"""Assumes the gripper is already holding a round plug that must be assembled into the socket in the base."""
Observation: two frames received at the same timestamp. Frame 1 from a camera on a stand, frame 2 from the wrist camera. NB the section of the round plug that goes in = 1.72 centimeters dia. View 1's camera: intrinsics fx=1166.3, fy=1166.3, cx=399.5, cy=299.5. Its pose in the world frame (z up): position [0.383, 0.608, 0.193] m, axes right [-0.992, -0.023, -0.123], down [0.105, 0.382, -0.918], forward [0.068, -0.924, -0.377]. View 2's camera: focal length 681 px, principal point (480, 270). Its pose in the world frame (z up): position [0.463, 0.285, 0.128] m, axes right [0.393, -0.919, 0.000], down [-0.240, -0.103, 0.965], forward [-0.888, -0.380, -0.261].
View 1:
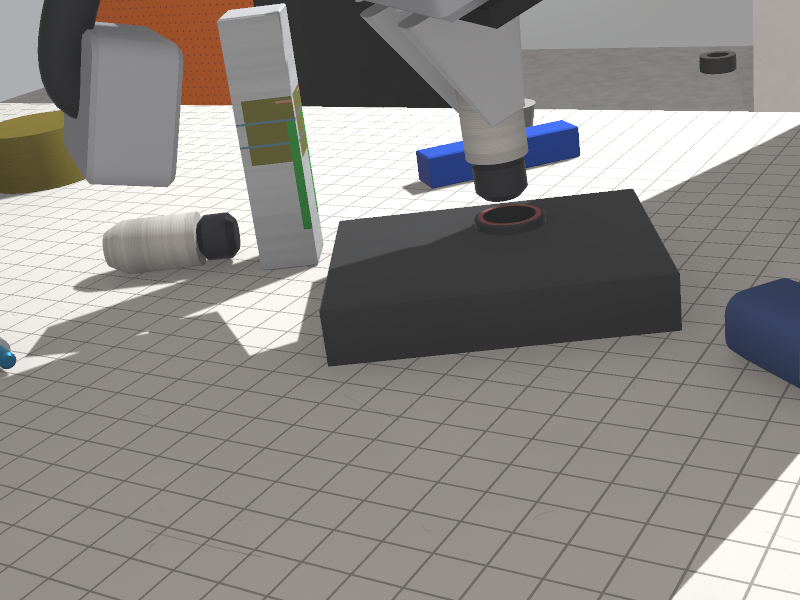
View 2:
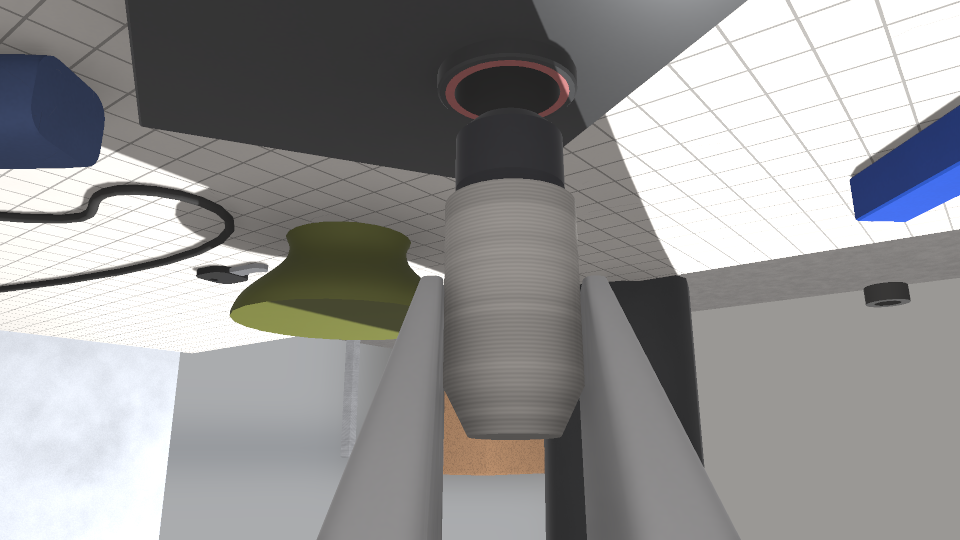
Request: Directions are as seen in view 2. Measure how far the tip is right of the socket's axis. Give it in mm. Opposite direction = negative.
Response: 0.2
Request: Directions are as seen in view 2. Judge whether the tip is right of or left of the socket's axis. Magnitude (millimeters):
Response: right, 0.2 mm
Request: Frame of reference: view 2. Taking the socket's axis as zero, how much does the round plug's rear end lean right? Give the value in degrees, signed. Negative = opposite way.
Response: 0
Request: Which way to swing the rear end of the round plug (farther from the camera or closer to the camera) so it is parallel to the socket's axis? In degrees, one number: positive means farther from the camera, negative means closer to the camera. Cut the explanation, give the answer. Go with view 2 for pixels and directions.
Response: 3
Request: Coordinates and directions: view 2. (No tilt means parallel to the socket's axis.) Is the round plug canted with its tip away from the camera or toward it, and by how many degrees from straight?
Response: Tip away from the camera, 3°
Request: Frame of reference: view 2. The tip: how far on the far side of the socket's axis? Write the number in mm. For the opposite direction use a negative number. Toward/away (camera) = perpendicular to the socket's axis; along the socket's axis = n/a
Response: -1.7
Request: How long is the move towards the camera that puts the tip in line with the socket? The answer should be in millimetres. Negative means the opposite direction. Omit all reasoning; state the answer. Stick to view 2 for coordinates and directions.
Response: -1.7
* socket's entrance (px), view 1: (509, 214)
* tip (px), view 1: (502, 195)
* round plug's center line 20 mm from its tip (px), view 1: (494, 136)
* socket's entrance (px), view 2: (507, 94)
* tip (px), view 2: (508, 127)
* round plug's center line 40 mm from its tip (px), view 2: (513, 371)
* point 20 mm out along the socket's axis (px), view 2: (508, 206)
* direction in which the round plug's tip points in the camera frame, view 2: [0.00, -0.95, 0.30]
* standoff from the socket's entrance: 6.9 mm
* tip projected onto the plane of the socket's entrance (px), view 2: (508, 89)
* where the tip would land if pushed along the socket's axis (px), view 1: (504, 215)
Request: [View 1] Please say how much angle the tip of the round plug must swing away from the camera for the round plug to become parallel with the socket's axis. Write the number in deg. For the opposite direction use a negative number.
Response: -1
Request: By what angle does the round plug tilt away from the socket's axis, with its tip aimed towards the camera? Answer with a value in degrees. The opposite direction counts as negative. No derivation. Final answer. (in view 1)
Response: -1
